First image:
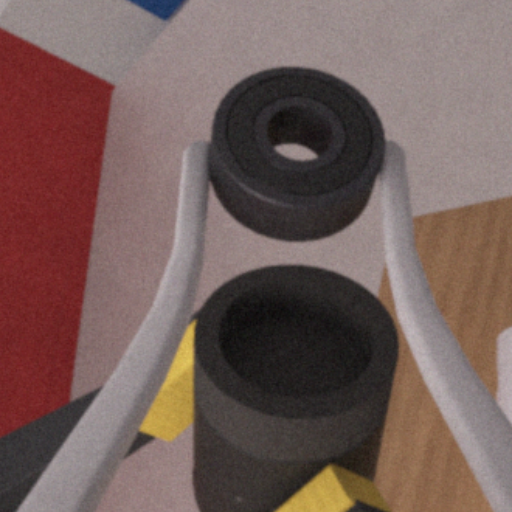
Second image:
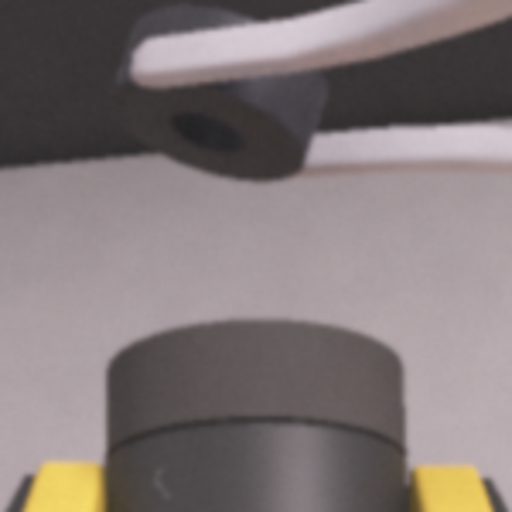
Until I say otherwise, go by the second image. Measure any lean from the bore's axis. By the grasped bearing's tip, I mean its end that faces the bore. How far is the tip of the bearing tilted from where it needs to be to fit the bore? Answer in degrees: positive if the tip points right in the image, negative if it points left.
-17°
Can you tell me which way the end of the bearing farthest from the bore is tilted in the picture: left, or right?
Right
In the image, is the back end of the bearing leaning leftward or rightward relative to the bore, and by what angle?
Rightward, 17°
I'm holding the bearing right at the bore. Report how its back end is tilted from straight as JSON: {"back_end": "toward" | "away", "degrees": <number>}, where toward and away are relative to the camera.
{"back_end": "toward", "degrees": 5}
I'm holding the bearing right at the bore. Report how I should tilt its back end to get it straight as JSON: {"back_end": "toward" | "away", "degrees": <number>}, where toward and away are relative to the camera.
{"back_end": "away", "degrees": 5}
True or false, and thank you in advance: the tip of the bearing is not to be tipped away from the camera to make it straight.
True
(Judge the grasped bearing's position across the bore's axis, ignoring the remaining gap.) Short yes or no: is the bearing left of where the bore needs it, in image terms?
Yes
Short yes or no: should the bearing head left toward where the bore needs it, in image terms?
No
